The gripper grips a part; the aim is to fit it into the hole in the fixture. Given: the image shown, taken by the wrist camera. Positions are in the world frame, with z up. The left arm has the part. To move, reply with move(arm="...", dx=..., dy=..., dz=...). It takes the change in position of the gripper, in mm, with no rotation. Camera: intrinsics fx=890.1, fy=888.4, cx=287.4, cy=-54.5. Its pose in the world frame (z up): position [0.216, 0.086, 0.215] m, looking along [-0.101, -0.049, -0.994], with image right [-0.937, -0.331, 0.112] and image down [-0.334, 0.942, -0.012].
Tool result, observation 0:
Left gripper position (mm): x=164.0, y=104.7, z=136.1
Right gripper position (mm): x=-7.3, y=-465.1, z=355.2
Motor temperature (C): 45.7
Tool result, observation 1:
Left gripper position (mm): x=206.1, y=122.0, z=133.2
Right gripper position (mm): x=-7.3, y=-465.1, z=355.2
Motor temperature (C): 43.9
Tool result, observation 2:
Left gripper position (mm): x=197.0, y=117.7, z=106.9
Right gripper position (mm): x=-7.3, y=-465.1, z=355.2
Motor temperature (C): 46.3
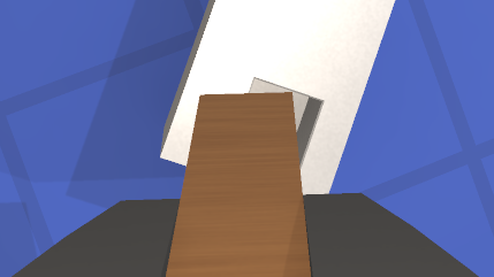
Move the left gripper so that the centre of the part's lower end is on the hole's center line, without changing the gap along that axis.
move(arm="left", dx=-10.3, dy=2.7, dz=0.0)
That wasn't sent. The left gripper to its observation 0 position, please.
move(arm="left", dx=-33.0, dy=-13.0, dz=29.2)
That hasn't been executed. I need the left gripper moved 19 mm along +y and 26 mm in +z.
move(arm="left", dx=0.0, dy=19.0, dz=26.0)
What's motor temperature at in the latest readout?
46.3 C
